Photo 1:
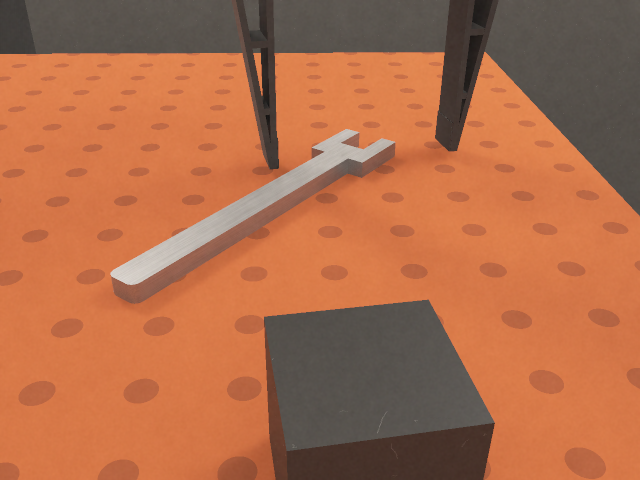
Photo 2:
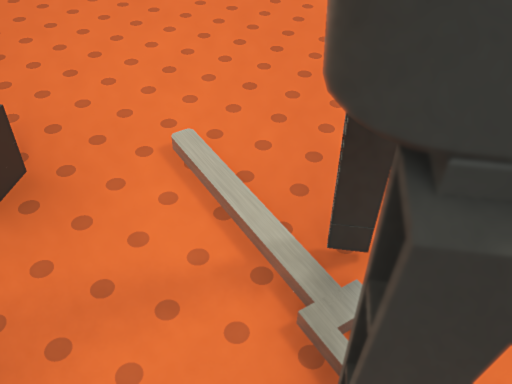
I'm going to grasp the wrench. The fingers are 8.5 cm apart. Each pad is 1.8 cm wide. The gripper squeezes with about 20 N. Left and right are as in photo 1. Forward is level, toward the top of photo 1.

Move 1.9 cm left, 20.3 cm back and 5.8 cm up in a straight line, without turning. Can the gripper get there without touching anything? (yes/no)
yes
